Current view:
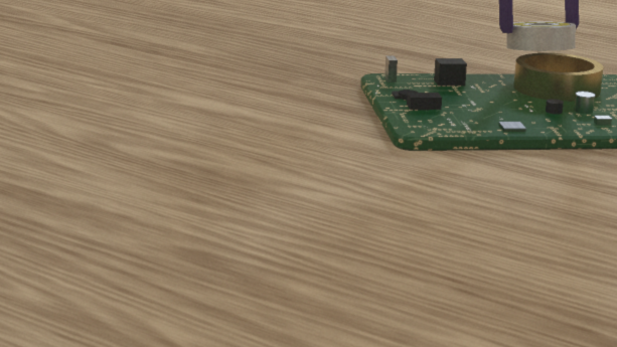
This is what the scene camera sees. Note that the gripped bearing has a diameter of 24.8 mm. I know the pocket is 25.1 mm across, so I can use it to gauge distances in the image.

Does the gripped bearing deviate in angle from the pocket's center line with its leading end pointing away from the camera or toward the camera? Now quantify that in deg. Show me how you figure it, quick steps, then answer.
If it were straight, the gripped bearing would be seen about 77° from end-on
It's seen about 84° from end-on
Its back end leans 84 - 77 = 7° away from the camera, so its leading end points toward the camera
Answer: Toward, 7°
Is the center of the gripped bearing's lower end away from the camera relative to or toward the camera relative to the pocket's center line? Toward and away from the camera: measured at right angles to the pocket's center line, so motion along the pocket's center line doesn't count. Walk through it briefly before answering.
Leading end at (540, 47), pocket at (559, 63)
Gap along the axis ≈ 2.8 mm
Pushed straight in, it lands at (540, 55)
Its miss has a component of 6.7 px away from the camera
Scale that way ≈ 0.66 px/mm
Offset = 6.7 / 0.66 = 10.2 mm
Answer: Away
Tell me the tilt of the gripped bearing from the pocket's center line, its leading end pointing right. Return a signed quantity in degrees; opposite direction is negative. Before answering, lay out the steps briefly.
Leading end at (540, 47)
10 mm back along its center line: (541, 20)
If it were straight, that would be at (543, 20)
The difference has a component of 2.2 px left
At about 2.77 px/mm, that's 2.2 / 2.77 = 0.8 mm
Its back end leans asin(0.8 / 10) = 5° that way, so its leading end points right
Answer: +5
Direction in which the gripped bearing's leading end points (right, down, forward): [0.01, 0.97, 0.23]
